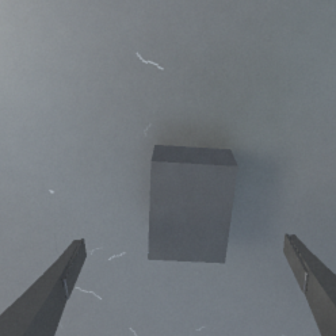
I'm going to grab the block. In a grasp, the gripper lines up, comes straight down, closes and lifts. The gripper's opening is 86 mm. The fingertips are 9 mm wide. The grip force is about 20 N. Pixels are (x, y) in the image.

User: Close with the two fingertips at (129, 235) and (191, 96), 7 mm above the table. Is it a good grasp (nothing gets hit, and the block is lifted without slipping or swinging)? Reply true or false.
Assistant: false
